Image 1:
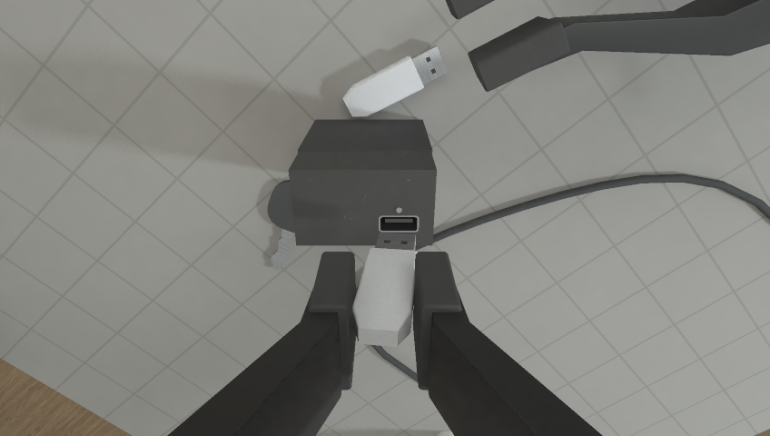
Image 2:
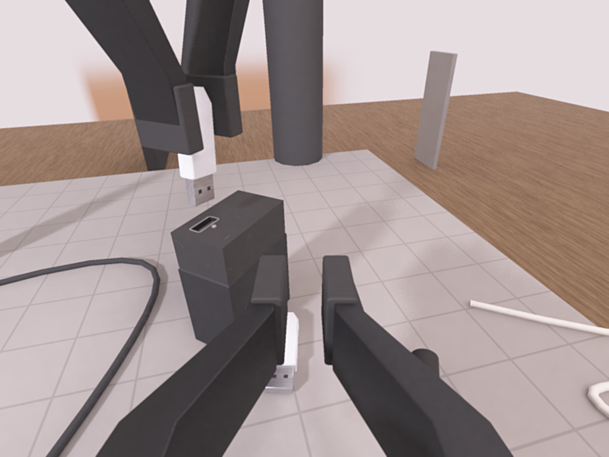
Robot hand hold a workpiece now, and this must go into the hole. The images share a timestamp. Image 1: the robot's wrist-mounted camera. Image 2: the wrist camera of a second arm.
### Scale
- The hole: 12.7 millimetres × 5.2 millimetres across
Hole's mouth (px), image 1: (398, 224)
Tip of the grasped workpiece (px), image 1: (397, 239)
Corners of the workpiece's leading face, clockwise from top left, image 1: (379, 232), (416, 234), (415, 246), (379, 244)
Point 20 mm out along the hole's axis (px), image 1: (400, 253)
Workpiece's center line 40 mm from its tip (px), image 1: (381, 320)
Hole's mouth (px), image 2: (204, 224)
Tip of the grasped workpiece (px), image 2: (201, 201)
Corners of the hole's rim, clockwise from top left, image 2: (190, 229), (209, 216), (218, 219), (199, 232)
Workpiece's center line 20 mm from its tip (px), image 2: (197, 155)
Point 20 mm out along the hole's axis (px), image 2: (196, 182)
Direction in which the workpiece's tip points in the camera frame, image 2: [-0.03, 0.91, 0.41]
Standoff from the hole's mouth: 11 mm
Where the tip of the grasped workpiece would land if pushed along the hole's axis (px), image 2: (205, 223)
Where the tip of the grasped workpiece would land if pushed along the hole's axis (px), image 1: (396, 224)
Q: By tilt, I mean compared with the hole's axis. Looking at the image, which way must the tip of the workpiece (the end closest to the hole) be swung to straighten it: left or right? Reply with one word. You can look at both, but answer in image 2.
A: right
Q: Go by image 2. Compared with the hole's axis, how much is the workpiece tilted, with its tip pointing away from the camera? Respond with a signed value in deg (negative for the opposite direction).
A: -5
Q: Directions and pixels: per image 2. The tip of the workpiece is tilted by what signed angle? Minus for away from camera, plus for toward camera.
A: +5°
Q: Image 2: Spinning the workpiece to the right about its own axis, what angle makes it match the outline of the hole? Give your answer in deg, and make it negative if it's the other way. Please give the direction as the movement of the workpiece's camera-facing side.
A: 0
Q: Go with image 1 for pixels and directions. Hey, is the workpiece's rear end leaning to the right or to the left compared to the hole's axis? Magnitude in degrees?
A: Left, 7 degrees
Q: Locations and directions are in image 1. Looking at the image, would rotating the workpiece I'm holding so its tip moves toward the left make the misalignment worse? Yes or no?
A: No
